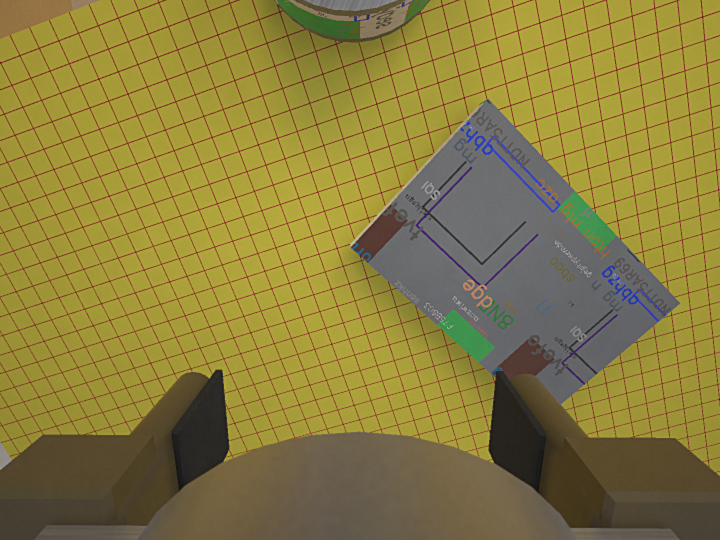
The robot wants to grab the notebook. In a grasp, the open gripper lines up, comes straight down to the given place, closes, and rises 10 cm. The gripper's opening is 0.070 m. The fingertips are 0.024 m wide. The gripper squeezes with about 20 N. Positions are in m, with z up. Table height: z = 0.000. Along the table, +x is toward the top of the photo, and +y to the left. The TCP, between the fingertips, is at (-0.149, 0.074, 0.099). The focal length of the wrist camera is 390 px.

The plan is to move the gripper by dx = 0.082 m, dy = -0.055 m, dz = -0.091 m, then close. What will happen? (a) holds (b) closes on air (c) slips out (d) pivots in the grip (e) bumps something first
c

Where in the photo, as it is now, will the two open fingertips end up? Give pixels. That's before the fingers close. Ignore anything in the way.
(406, 120) and (565, 121)

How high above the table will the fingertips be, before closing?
0.008 m
